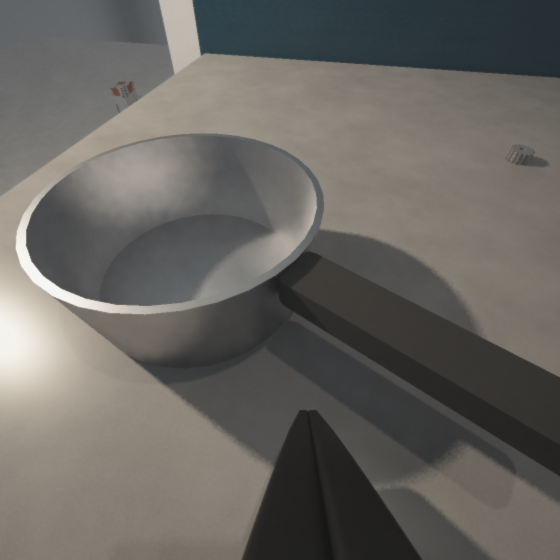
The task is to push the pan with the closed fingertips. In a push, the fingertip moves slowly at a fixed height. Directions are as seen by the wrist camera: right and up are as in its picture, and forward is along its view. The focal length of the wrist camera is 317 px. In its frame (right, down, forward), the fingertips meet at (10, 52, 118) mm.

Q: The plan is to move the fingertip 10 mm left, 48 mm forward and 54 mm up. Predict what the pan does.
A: It slides, and turns counterclockwise by about 15° (seen from above).

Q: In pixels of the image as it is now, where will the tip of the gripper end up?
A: (280, 276)

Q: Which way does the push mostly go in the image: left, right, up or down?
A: up

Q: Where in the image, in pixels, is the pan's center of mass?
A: (203, 256)

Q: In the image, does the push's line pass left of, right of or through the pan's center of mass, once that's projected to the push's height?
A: Right of it
